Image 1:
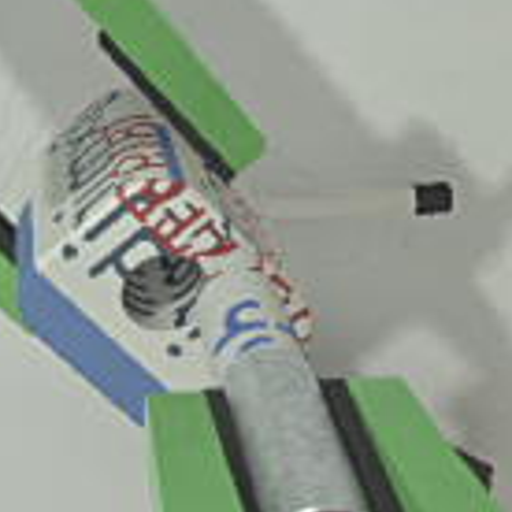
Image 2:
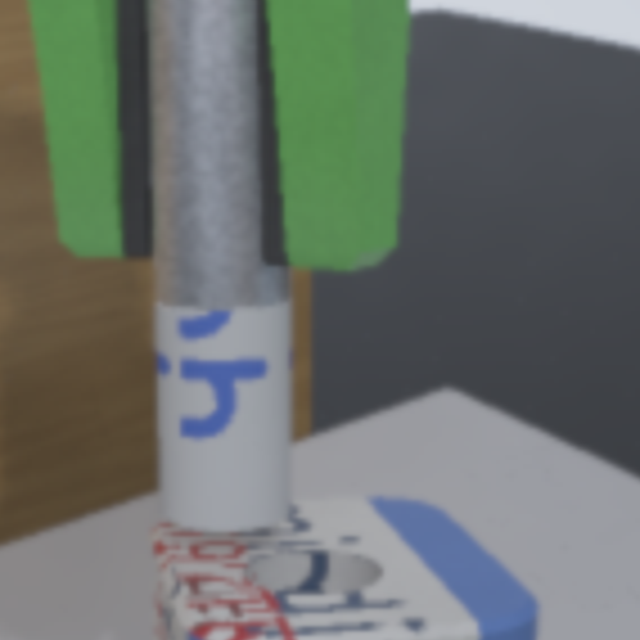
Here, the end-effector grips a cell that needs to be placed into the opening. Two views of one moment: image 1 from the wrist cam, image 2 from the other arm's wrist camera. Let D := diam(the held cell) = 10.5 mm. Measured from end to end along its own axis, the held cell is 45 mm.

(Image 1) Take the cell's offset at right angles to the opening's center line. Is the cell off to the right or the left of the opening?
It's off to the right.
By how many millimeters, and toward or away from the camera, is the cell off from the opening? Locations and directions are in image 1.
2.8 mm away from the camera.
